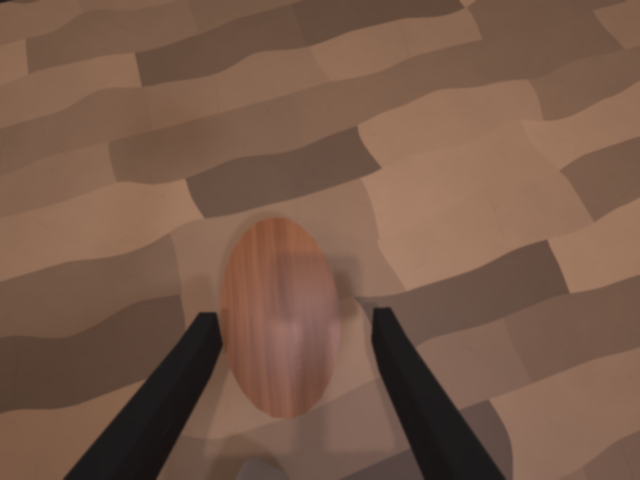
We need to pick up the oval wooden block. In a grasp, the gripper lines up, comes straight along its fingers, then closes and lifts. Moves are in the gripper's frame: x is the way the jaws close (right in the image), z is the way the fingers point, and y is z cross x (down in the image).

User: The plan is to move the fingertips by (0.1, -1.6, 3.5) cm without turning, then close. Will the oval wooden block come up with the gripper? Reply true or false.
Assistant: false

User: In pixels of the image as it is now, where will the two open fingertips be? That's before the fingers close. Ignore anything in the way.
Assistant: (234, 264) and (363, 260)
